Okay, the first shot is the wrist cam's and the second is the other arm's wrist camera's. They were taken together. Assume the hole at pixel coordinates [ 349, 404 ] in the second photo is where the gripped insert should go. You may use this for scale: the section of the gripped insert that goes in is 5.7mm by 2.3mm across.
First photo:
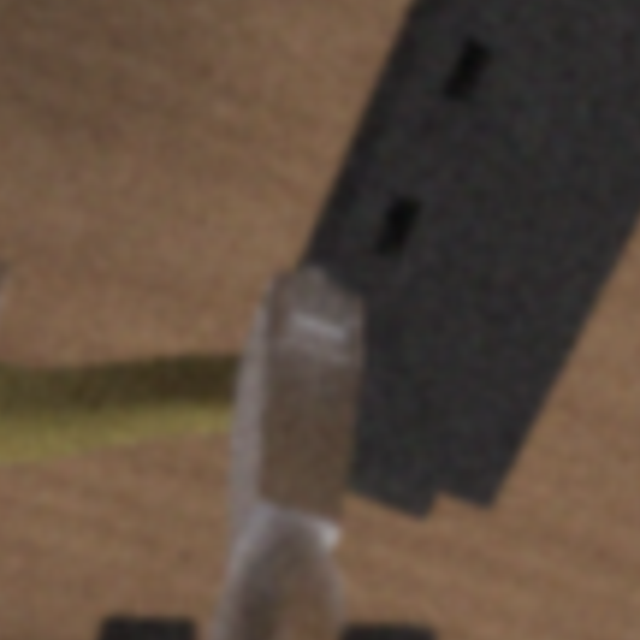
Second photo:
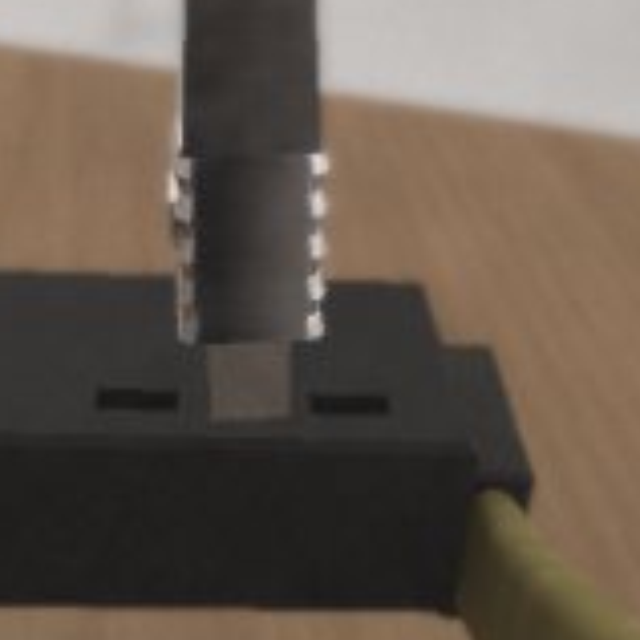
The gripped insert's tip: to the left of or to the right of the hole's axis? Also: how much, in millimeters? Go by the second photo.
7.4 mm left
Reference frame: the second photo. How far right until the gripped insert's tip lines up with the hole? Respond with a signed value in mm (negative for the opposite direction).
7.4
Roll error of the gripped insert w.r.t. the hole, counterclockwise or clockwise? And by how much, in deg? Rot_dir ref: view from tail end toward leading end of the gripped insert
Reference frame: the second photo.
1 deg counterclockwise
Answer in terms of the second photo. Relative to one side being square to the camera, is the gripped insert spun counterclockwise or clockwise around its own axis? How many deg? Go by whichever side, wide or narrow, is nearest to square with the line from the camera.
4 deg counterclockwise
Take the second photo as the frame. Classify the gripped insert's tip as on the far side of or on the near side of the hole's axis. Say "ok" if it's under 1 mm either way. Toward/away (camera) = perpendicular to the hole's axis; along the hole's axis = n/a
near side
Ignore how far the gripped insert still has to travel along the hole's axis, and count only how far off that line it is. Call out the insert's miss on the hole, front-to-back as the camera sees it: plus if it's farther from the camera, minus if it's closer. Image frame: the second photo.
-6.8 mm
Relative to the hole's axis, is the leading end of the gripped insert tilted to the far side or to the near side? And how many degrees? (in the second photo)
1 deg to the far side
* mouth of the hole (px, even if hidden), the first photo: (332, 371)
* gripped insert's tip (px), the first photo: (305, 293)
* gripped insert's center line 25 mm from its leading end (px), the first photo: (295, 411)
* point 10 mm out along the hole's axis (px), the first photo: (328, 422)
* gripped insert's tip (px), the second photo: (249, 410)
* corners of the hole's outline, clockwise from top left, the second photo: (308, 393), (386, 395), (391, 415), (311, 414)
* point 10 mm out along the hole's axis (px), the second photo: (361, 292)
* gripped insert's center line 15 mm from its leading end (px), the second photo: (248, 225)
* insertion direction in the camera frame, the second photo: [-0.06, 0.90, 0.43]
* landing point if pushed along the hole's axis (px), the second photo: (246, 446)
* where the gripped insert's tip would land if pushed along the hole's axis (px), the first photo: (307, 278)
